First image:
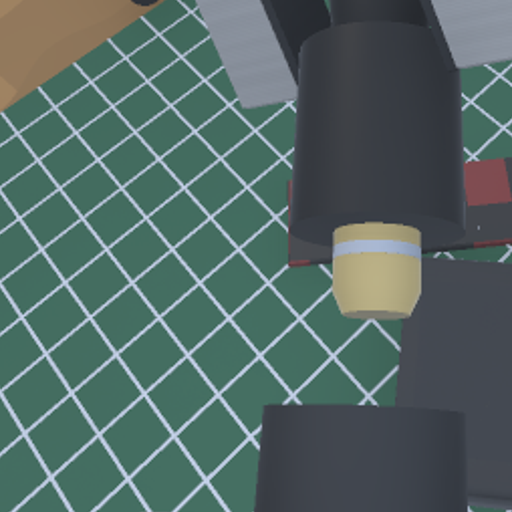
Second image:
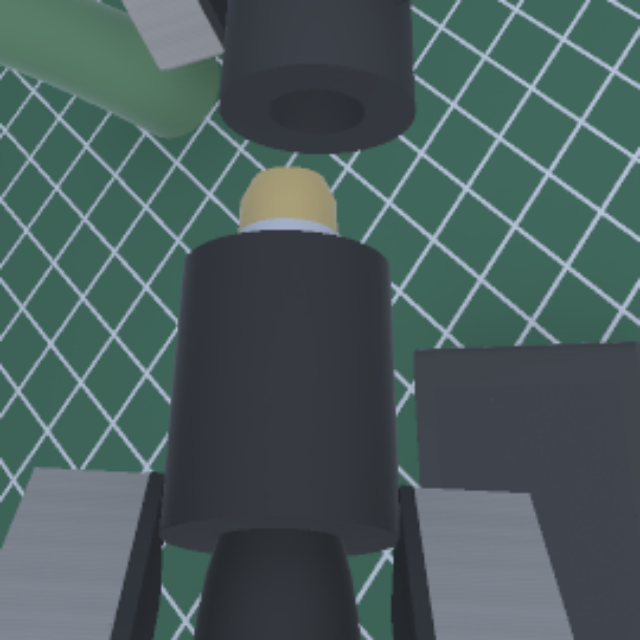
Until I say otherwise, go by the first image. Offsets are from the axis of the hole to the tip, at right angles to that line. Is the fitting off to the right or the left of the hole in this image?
The right

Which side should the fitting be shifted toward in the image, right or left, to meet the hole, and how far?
Left, 1.0 mm

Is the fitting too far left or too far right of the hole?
right

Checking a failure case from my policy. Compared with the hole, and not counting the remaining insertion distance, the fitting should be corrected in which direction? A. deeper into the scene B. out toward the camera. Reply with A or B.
A

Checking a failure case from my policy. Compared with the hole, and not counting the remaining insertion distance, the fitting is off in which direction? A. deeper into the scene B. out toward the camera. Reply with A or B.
B
